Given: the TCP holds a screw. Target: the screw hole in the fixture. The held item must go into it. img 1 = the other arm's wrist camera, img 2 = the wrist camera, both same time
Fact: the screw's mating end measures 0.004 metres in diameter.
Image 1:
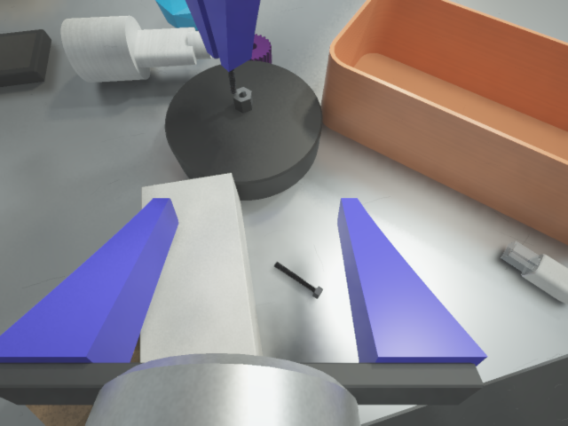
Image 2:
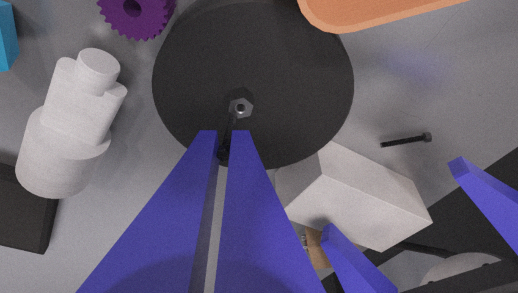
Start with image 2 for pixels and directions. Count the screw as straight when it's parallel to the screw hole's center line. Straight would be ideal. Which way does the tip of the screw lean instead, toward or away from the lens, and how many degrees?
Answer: Away from the lens, 5°
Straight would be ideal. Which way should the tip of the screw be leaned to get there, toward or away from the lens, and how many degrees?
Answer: Toward the lens, 5°
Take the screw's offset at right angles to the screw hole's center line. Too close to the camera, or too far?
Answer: Too far.
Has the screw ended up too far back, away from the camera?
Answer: Yes
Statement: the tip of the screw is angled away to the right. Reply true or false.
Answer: true
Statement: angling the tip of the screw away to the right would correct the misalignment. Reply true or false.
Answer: false
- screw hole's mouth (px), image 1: (242, 94)
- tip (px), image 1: (233, 92)
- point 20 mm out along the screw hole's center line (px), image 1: (237, 67)
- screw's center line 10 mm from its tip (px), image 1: (232, 78)
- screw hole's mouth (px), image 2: (240, 108)
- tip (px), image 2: (233, 116)
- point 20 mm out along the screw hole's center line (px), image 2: (238, 134)
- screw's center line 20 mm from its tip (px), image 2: (227, 139)
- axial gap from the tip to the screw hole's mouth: 1.4 mm
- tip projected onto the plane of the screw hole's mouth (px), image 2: (233, 114)
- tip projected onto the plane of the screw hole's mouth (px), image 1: (234, 93)
